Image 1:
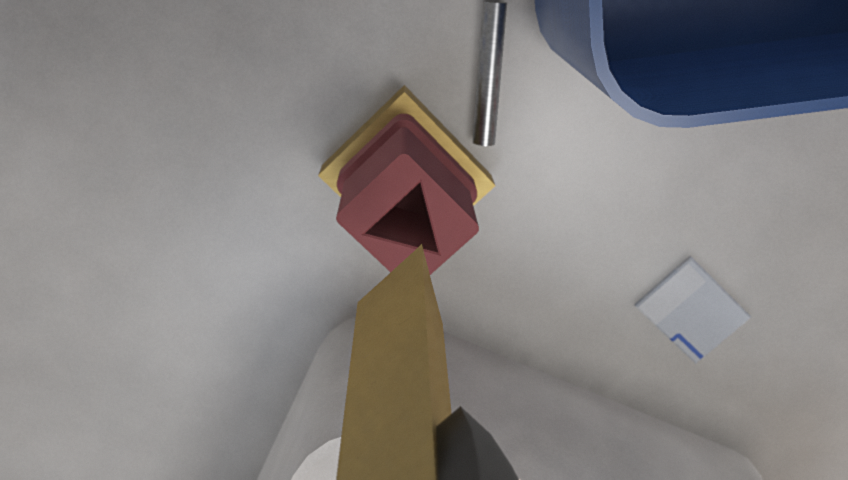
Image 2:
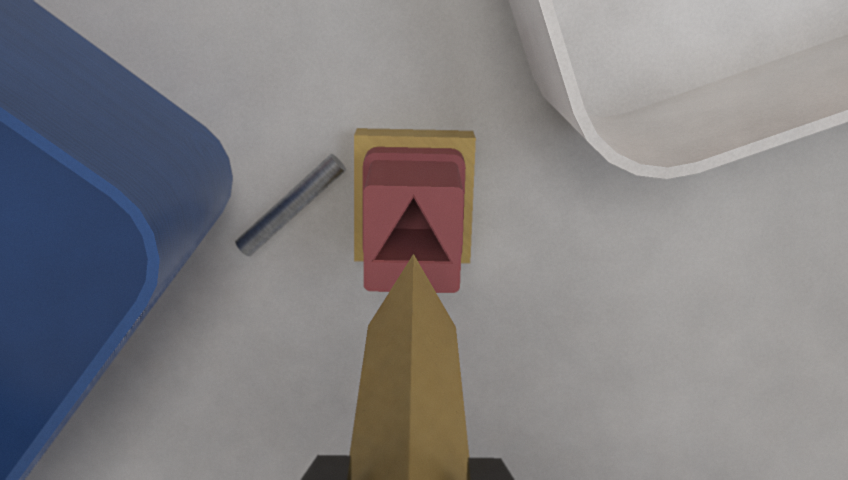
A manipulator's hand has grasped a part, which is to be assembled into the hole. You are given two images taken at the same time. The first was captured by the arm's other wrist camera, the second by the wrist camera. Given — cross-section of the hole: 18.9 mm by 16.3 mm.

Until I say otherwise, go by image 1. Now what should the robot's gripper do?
It's lined up and straight, so slide it straight in.
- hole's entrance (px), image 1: (407, 223)
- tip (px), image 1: (407, 290)
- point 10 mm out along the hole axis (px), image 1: (408, 238)
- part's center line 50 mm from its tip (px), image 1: (409, 433)
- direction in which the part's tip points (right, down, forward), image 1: [-0.02, -0.35, 0.94]
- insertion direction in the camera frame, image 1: [-0.02, -0.35, 0.94]
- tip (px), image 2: (412, 302)
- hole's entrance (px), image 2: (412, 240)
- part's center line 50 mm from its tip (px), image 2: (409, 435)
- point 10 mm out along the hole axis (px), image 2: (412, 253)
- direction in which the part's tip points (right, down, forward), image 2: [-0.01, -0.31, 0.95]
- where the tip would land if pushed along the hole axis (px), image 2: (413, 241)
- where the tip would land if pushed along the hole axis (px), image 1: (406, 224)
